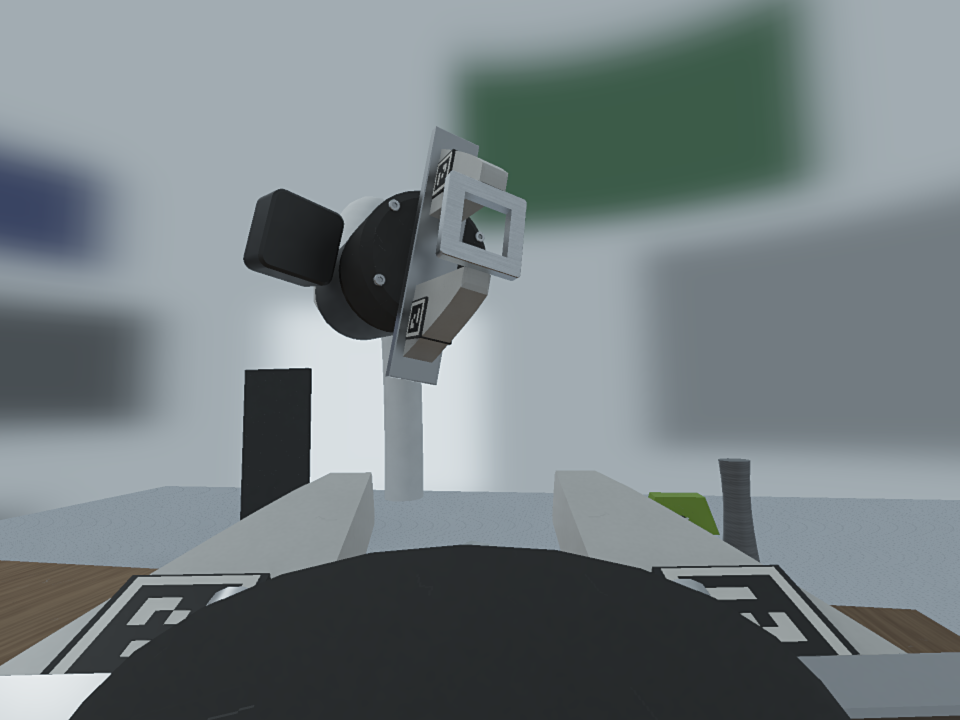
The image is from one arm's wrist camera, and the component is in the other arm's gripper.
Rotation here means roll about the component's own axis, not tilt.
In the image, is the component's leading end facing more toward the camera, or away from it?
Toward
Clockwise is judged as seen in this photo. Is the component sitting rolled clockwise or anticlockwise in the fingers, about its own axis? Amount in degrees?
0°
